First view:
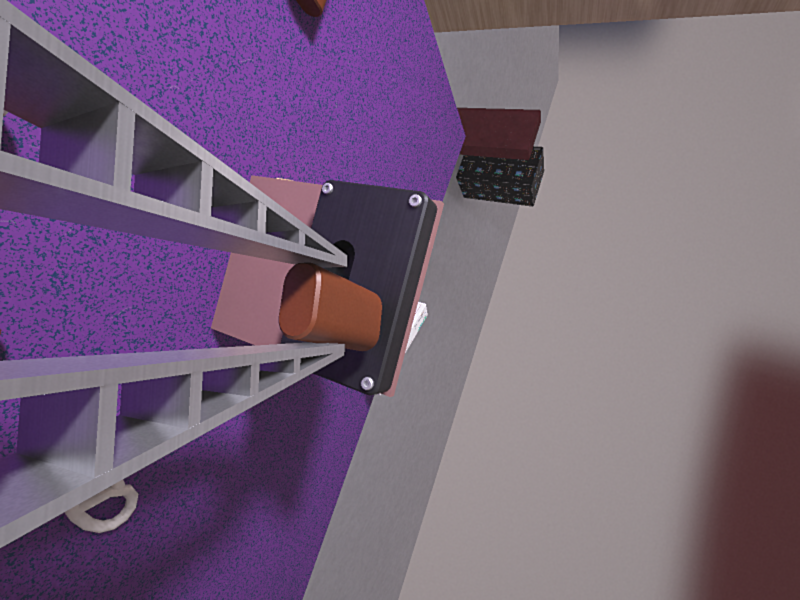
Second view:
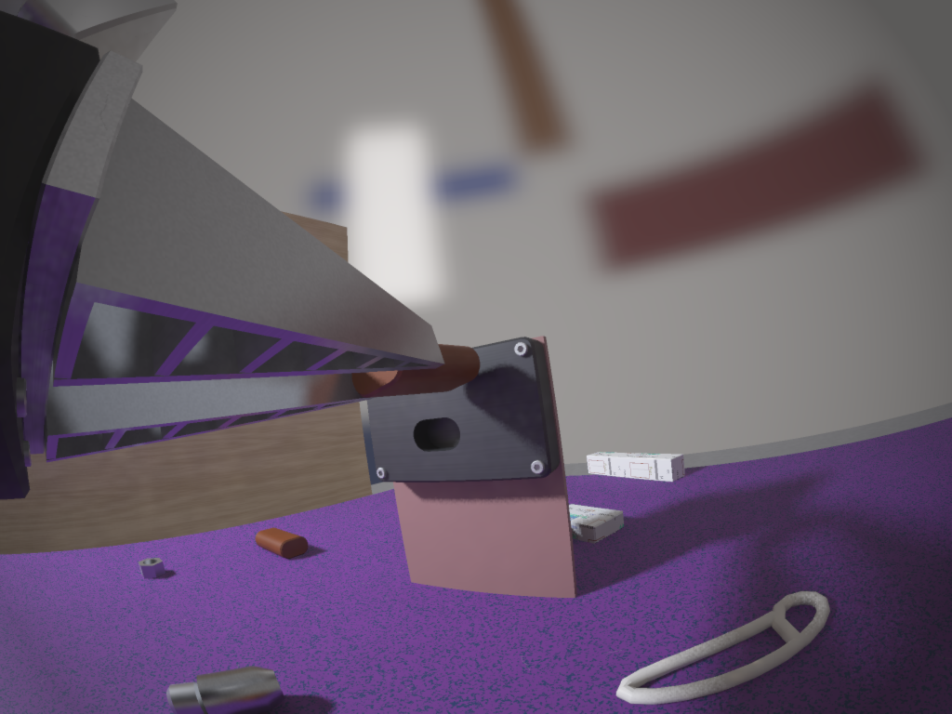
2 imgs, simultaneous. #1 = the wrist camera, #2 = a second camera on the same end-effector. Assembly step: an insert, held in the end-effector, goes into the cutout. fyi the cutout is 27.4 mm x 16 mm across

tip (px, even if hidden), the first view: (366, 321)
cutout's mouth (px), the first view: (338, 266)
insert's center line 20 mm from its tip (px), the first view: (342, 313)
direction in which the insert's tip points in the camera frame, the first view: [0.38, 0.21, 0.90]
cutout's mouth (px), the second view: (435, 434)
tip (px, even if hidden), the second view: (456, 369)
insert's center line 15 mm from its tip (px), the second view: (434, 369)
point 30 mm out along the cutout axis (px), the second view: (397, 443)
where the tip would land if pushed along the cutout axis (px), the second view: (466, 369)
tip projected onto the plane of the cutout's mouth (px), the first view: (375, 322)

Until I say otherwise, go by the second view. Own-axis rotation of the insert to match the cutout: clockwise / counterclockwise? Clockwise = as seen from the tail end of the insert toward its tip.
clockwise

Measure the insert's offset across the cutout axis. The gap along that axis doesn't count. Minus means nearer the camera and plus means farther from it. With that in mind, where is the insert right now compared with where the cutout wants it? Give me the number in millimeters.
-20.6 mm

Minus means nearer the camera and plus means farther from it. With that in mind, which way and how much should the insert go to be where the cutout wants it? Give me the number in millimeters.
+20.6 mm

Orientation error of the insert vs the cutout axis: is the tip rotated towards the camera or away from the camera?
towards

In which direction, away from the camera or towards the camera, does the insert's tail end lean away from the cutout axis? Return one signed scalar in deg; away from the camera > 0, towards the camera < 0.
6

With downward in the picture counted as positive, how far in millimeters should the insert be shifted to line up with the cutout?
+29.0 mm

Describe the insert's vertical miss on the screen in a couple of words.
Too far up

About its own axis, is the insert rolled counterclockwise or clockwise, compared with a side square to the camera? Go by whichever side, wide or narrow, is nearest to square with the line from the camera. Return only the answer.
counterclockwise

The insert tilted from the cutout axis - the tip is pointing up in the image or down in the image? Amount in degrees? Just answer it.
0 degrees

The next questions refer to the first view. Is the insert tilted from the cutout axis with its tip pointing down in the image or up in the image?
down

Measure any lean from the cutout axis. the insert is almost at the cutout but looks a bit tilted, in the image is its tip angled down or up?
its tip is angled down.
